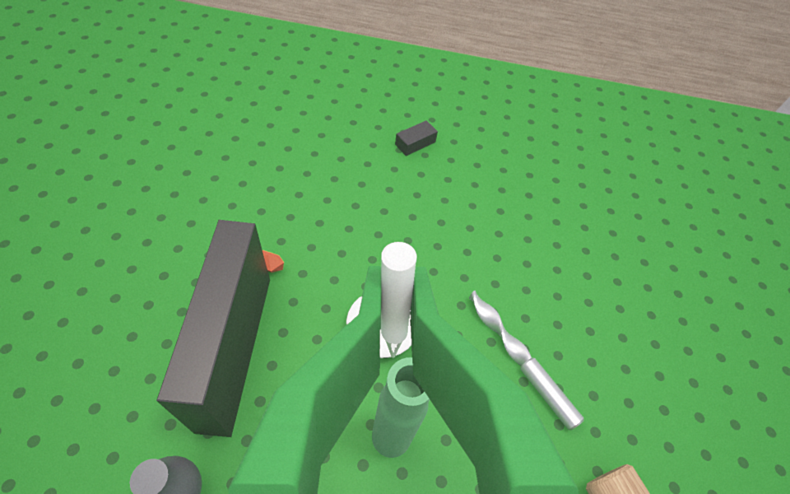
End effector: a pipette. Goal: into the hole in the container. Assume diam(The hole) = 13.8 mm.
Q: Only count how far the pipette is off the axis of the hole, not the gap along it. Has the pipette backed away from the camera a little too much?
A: Yes
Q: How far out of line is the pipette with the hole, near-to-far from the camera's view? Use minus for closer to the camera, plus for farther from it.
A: +4 mm
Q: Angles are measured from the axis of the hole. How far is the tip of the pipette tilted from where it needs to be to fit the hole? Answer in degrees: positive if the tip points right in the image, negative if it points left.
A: +4°
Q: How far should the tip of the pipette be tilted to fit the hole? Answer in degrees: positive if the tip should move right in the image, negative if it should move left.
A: -4°
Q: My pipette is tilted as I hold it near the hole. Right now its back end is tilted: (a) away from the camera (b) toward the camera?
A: a
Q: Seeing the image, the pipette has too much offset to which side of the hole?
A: The left
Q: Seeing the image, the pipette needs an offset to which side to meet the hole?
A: The right
